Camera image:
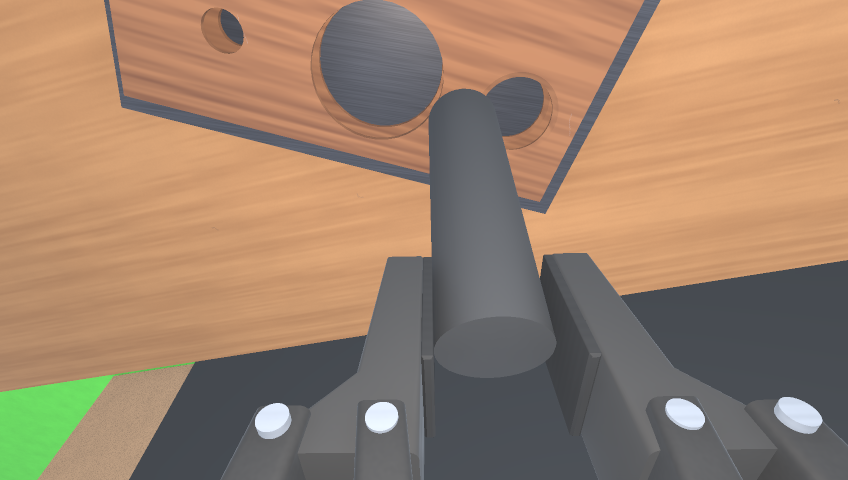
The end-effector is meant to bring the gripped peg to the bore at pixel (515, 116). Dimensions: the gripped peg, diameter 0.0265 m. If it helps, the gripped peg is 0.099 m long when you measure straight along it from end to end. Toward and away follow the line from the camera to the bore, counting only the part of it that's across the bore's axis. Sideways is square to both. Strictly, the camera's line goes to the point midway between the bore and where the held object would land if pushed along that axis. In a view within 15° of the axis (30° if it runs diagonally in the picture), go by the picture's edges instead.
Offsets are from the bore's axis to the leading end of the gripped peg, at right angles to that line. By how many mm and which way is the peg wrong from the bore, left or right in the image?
19.9 mm left
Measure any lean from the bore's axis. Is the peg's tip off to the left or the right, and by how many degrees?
The right, 4°
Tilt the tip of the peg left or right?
Left
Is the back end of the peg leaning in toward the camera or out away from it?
away
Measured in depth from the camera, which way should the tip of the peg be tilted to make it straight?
Away from the camera
